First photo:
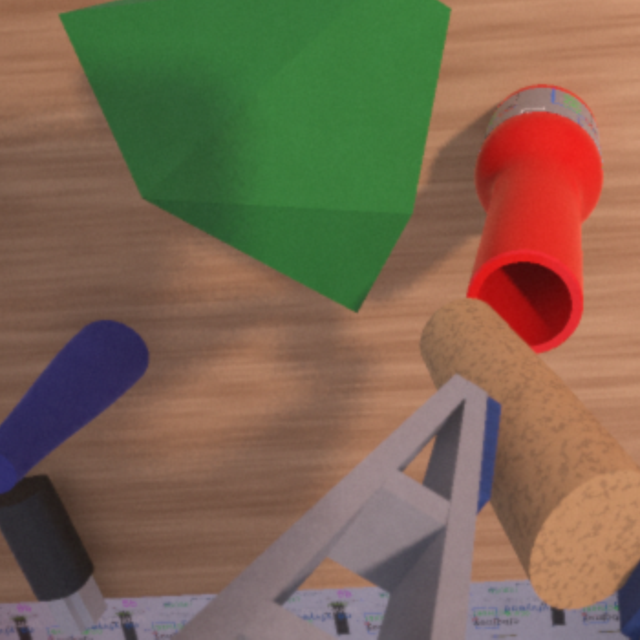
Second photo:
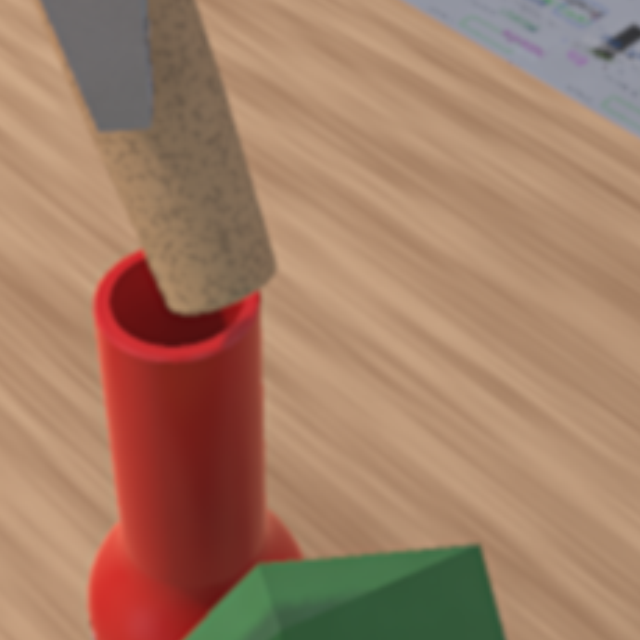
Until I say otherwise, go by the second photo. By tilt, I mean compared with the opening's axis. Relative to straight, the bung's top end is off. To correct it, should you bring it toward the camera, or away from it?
toward

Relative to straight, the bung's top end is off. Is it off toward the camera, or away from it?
away

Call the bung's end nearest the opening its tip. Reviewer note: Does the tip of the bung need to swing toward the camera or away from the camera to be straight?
The tip needs to swing 23° away from the camera.

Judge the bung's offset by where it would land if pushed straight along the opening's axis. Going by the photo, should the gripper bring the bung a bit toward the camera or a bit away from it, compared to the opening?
A bit away from the camera, 7.4 mm.

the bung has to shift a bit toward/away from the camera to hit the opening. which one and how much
away, 7.4 mm

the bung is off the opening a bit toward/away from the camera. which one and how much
toward, 7.4 mm

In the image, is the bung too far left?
No

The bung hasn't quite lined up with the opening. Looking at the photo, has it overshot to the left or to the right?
It has overshot to the right.

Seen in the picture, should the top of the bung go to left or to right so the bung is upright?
right
